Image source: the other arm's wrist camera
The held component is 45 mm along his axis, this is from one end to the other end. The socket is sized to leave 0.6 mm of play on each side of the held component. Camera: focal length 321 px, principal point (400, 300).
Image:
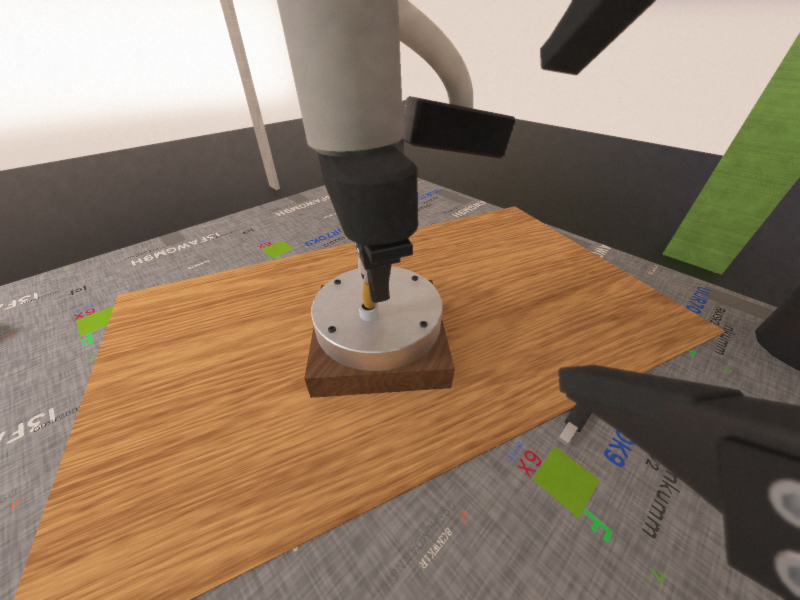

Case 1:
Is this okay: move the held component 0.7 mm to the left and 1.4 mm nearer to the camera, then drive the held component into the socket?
No. That move goes the wrong way. Tilt the held component's top 8° to the left and 4° further from the camera, pivoting on its tip. Shift the held component 0.7 mm to the left and 1.4 mm further from the camera. Then slide it straight in.
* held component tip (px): (369, 304)
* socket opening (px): (368, 305)
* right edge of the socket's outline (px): (375, 305)
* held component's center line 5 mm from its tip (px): (370, 299)
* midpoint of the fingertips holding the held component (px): (375, 286)
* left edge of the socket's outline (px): (361, 306)
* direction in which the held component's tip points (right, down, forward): [-0.15, 0.71, 0.68]
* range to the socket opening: 23.2 cm
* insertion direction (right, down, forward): [0.00, 0.76, 0.65]
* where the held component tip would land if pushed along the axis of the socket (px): (369, 306)
